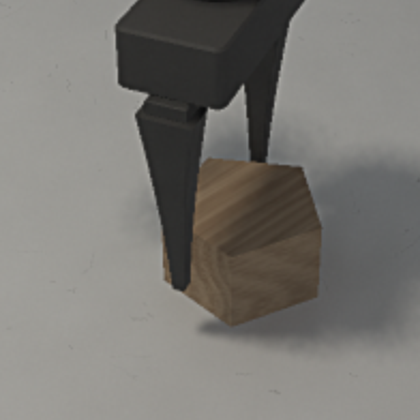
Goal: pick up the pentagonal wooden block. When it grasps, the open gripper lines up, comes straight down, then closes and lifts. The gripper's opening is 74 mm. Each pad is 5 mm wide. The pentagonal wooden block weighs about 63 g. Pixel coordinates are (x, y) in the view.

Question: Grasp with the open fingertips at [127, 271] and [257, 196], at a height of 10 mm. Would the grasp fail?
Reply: Yes.
